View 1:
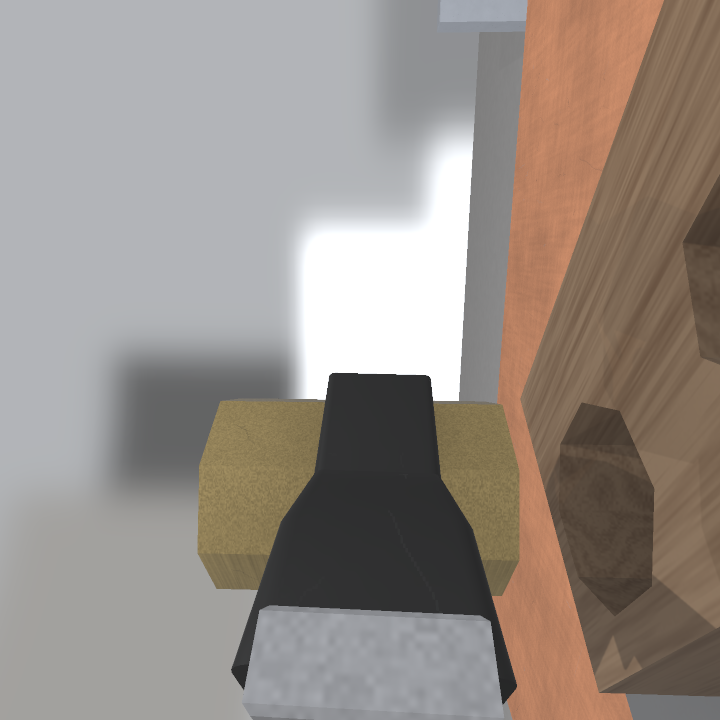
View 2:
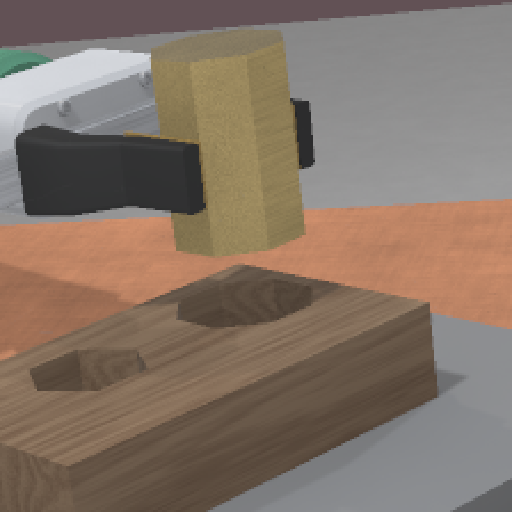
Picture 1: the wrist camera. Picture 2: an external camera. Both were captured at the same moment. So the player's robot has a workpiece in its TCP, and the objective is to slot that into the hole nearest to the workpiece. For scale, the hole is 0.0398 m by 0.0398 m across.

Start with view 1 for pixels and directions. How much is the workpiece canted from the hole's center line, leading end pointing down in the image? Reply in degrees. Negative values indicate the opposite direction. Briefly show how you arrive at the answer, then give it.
Leading end at (492, 490)
50 mm back along its center line: (259, 486)
If it were straight, that would be at (259, 486)
The difference has a component of 0.0 px down in the image
At about 4.78 px/mm, that's 0.0 / 4.78 = 0.0 mm
Its tail end leans asin(0.0 / 50) = 0° that way
Answer: 0

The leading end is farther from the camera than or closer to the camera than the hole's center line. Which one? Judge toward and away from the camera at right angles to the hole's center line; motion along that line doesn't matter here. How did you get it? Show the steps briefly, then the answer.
View 1: leading end at (492, 490), hole at (596, 501)
View 2: leading end at (239, 234), hole at (244, 302)
Let g be the gap along the axis, d the offset away from view 1's camera, and s the offset downward in view 1
s ≈ -1.7 mm
In view 1 it looks 19.8 mm out along the axis: 0.91 g + 0.41 d = 19.8
In view 2 it looks 1.1 mm across the axis (right is positive): 0.98 d - 0.22 s = 1.1
Solving: g = 21.4 mm, d = 0.7 mm
Answer: Farther

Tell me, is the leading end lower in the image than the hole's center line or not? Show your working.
Leading end at (492, 490), hole at (596, 501)
Gap along the axis ≈ 21.4 mm
Pushed straight in, it lands at (594, 492)
Its miss has a component of 8.5 px up in the image
Scale that way ≈ 4.96 px/mm
Offset = 8.5 / 4.96 = 1.7 mm
Answer: No

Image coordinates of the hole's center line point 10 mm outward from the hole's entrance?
(548, 500)

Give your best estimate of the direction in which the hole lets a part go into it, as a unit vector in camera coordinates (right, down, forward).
[1.00, 0.01, -0.03]

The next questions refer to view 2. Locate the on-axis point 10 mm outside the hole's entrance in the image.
(240, 270)

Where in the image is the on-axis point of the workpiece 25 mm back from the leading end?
(229, 152)

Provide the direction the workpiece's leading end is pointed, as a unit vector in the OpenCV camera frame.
[0.15, 0.93, 0.33]

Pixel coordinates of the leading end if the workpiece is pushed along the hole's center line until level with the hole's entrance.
(248, 304)

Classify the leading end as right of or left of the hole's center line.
Right

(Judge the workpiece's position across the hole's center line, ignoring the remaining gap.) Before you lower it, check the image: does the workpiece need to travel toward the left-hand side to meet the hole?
Yes
